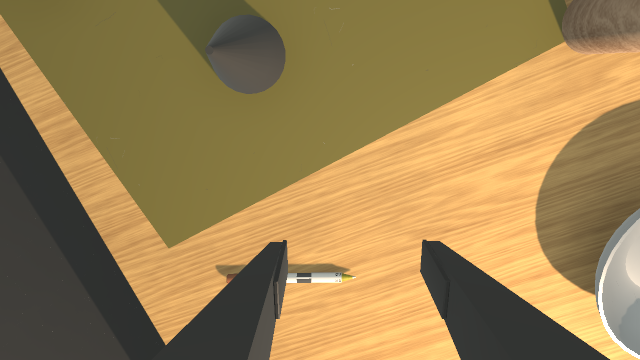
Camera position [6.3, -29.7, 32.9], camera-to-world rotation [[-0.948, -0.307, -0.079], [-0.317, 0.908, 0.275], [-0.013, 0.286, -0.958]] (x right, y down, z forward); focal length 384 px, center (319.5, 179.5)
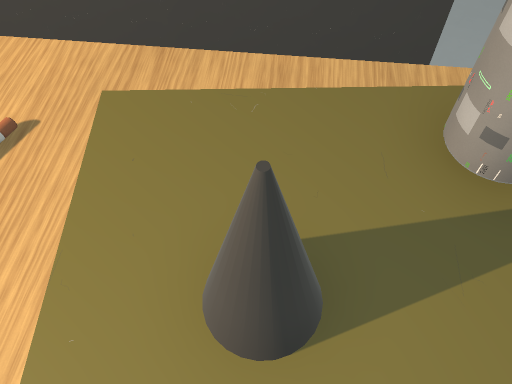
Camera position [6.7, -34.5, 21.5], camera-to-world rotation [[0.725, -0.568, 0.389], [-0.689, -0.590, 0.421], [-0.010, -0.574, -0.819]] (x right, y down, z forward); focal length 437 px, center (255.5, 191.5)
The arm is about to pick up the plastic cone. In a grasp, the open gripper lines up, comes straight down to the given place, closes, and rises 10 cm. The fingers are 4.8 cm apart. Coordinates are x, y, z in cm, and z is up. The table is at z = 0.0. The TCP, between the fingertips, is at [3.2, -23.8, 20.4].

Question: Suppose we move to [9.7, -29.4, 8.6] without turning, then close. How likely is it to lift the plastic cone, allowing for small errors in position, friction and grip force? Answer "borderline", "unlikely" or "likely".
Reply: unlikely
